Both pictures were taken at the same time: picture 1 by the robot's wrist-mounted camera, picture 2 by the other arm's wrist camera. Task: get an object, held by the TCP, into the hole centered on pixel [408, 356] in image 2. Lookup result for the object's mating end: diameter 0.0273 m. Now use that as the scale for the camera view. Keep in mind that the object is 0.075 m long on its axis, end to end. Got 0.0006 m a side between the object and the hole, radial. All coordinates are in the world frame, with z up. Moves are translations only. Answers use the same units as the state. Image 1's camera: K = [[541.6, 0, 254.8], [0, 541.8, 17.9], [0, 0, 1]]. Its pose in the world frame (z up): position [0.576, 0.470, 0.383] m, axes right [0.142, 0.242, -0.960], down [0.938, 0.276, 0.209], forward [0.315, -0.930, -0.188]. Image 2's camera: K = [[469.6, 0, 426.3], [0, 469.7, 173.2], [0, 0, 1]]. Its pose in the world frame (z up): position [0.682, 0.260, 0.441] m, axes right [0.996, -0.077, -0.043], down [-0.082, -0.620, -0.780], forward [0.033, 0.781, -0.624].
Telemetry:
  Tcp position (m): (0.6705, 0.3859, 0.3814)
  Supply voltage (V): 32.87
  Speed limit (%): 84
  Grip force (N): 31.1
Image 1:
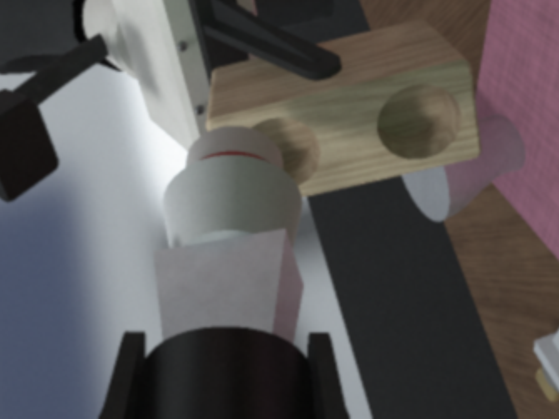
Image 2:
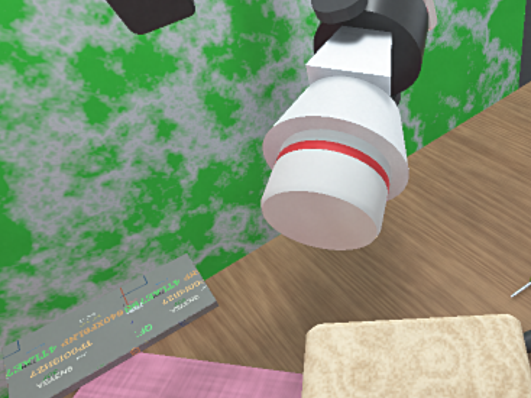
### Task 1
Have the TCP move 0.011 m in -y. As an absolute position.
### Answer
(0.6705, 0.3749, 0.3814)

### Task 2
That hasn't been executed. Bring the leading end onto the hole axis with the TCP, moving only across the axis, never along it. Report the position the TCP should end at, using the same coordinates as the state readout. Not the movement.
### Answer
(0.6881, 0.3886, 0.3694)
